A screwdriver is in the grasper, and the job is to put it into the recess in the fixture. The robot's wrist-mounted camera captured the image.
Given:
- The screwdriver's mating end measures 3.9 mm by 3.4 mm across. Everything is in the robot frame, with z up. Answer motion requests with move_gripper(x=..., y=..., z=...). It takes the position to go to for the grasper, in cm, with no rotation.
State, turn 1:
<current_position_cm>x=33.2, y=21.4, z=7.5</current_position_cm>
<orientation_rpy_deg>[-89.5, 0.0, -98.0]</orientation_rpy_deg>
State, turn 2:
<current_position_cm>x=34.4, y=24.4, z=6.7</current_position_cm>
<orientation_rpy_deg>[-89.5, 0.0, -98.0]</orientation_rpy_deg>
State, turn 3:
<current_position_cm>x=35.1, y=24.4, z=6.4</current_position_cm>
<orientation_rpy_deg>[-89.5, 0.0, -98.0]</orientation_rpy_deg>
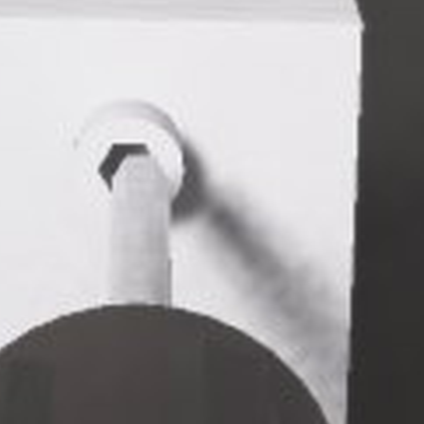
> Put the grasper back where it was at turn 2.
move_gripper(x=34.4, y=24.4, z=6.7)
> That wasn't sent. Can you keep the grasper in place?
move_gripper(x=35.1, y=24.4, z=6.4)
